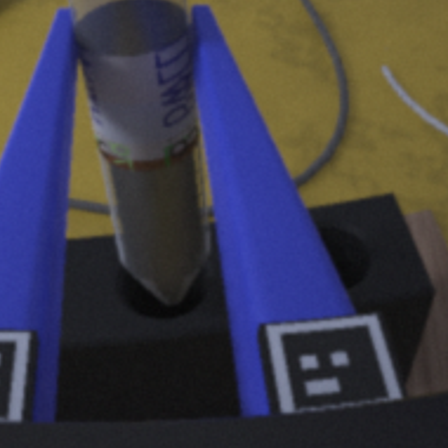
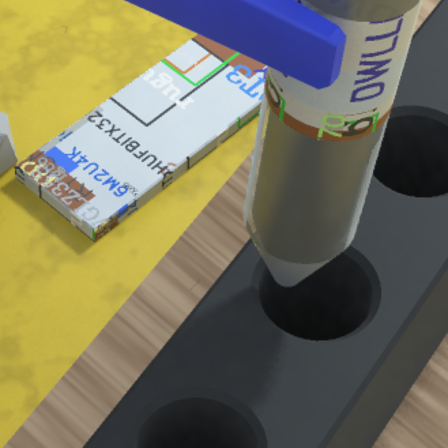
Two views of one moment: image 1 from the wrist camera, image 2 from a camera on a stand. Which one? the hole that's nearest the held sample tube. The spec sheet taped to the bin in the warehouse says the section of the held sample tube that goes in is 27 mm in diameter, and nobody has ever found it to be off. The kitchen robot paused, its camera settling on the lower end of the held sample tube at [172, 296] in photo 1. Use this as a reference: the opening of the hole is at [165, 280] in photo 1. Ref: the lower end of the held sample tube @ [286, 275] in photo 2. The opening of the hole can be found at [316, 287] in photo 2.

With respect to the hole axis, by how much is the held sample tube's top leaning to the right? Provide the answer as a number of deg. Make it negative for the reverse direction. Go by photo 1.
-1
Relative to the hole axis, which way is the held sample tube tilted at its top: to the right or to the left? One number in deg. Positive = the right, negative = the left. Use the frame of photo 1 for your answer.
-1
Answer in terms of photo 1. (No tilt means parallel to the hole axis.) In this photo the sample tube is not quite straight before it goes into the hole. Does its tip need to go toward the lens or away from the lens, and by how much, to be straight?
Away from the lens, 2°
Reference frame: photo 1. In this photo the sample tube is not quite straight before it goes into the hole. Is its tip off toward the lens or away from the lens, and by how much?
Toward the lens, 2°
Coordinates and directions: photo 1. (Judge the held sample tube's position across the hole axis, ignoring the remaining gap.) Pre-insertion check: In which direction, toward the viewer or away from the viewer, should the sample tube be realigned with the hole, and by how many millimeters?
Away from the viewer, 7.8 mm
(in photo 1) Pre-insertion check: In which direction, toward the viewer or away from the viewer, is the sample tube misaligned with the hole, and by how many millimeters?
Toward the viewer, 7.8 mm
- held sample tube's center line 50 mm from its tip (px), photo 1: [155, 185]
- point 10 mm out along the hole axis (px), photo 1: [162, 261]
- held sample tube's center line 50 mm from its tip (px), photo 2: [316, 146]
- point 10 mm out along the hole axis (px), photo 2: [320, 264]
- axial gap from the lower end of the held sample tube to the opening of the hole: 1.0 mm
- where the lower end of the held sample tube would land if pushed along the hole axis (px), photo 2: [286, 277]
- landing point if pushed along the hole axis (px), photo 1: [172, 298]
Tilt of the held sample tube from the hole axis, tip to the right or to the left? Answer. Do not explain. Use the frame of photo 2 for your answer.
left
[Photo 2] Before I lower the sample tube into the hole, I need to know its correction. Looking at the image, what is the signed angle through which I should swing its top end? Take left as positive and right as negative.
2°
